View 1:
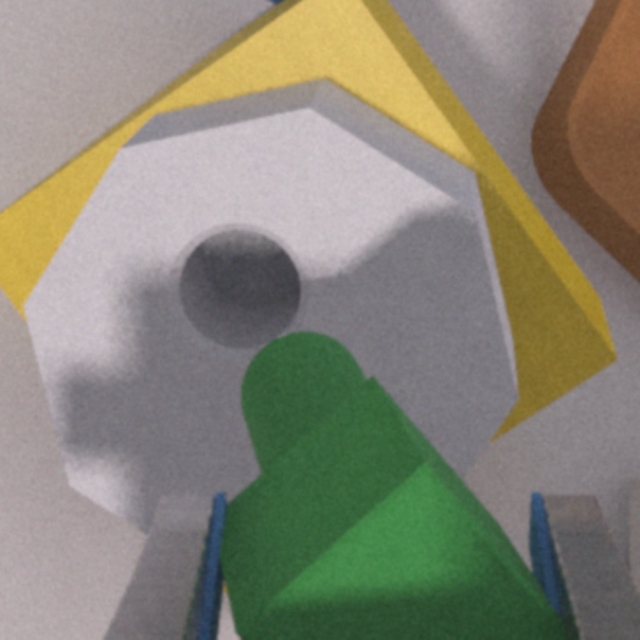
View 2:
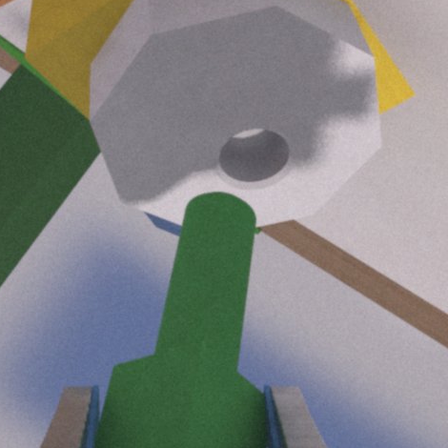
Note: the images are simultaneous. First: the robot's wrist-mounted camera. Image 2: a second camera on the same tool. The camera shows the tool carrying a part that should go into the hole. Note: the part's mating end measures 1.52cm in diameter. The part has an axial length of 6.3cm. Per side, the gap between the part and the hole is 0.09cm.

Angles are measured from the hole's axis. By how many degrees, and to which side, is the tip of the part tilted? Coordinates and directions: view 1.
12° to the left
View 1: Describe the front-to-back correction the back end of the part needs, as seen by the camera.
Leaning away from the camera
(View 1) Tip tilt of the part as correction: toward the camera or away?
As correction, the tip should be tilted 9° toward the camera.
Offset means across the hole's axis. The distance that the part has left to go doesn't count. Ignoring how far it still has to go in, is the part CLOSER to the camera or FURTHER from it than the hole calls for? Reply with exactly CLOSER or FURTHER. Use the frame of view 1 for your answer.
FURTHER
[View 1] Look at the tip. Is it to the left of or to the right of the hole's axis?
right
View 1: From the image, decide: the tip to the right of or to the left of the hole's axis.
right
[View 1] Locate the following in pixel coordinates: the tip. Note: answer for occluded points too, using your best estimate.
(300, 387)
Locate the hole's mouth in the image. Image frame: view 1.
(238, 292)
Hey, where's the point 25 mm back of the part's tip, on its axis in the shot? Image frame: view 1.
(333, 462)
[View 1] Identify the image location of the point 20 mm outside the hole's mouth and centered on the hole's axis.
(214, 345)
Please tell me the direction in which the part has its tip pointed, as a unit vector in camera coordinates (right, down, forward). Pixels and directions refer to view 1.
[-0.18, -0.03, 0.98]
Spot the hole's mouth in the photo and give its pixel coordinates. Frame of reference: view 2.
(255, 160)
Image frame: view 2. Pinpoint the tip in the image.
(221, 209)
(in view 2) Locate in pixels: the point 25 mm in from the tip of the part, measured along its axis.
(204, 309)
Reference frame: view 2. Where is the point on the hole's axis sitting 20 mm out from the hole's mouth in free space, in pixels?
(269, 222)
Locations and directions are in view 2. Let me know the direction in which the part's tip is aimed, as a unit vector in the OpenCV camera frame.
[0.18, -0.66, 0.73]
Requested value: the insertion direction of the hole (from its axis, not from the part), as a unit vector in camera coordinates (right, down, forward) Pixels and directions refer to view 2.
[-0.07, -0.61, 0.79]
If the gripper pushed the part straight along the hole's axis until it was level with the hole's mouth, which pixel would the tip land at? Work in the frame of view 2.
(211, 146)
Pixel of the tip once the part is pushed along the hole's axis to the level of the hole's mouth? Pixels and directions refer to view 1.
(316, 329)
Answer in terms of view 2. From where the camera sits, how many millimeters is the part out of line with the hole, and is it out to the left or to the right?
9.5 mm, to the left
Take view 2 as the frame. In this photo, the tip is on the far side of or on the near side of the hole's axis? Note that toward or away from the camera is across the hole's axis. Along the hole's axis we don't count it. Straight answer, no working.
near side
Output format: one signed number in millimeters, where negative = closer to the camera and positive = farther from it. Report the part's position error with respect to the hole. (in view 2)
-7.0
